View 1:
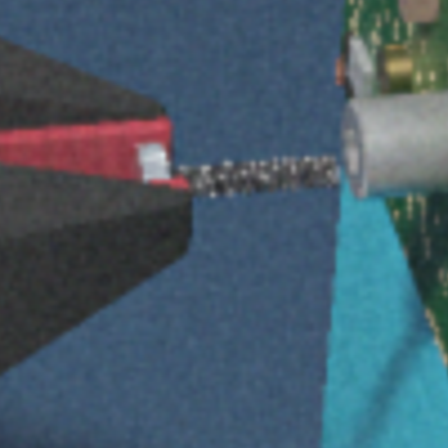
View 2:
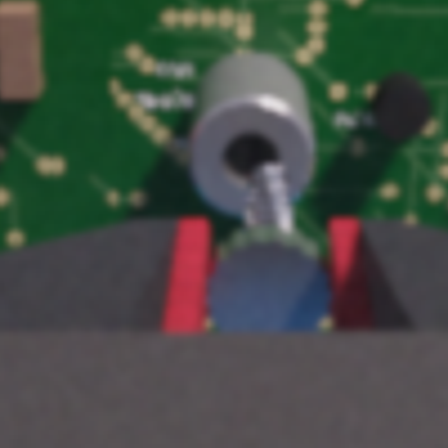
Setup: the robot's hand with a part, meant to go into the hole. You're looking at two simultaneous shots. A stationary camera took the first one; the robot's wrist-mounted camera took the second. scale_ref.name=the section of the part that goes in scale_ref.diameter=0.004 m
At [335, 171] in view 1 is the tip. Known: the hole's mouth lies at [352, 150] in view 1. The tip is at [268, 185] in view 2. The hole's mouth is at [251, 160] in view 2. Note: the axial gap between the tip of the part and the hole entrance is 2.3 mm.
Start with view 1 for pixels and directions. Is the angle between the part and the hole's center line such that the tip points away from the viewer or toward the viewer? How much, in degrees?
Toward, 1°
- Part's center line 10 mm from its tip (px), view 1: [250, 177]
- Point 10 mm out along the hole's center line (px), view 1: [267, 158]
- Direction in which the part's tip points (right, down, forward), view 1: [0.99, -0.08, 0.07]
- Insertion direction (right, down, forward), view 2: [-0.02, -0.46, 0.89]
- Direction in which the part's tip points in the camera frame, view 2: [0.00, -0.46, 0.89]
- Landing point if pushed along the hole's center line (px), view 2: [268, 176]
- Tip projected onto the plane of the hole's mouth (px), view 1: [354, 169]
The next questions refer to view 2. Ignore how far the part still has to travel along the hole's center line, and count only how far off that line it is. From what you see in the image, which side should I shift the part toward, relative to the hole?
The left
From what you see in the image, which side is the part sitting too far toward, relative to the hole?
The right
